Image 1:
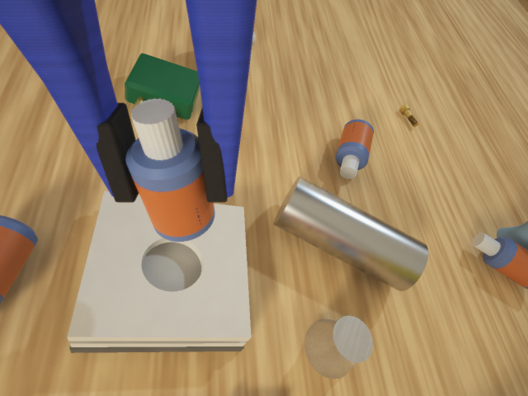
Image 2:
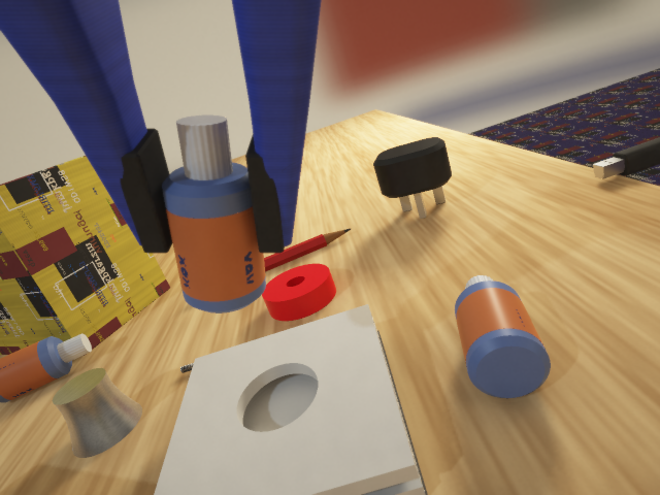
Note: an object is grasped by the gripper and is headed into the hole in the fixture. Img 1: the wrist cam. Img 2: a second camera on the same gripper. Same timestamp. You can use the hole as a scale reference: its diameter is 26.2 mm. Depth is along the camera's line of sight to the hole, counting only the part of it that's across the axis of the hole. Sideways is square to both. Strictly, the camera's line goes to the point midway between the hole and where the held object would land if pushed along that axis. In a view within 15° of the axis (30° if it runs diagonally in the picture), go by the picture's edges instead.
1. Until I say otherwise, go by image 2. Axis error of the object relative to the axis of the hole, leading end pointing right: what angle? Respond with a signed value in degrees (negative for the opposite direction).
-15.3

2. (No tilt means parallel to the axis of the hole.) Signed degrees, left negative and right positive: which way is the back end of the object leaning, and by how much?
+15.3°

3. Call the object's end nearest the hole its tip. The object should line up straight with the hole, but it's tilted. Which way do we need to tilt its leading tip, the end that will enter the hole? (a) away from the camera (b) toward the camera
b

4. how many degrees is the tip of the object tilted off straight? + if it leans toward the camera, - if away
-9.0°

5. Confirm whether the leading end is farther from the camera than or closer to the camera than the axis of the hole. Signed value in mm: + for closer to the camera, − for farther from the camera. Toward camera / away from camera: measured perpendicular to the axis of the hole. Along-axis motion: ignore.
-1.7

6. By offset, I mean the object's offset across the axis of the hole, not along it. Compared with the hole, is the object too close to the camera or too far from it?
Too far
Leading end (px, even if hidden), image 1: [185, 219]
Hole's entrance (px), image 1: [173, 262]
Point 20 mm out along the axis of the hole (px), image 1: [178, 239]
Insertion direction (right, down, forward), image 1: [-0.30, 0.60, 0.74]
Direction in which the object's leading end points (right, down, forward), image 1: [0.00, 0.65, 0.76]
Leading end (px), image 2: [226, 293]
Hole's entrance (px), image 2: [277, 394]
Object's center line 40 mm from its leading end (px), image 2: [205, 146]
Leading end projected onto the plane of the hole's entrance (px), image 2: [276, 391]
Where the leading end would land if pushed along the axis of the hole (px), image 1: [173, 266]

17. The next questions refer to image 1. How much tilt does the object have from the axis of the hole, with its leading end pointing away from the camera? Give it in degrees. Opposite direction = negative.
-0.6

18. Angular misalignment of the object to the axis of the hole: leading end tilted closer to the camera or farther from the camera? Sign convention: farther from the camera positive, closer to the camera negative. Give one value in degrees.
-0.6
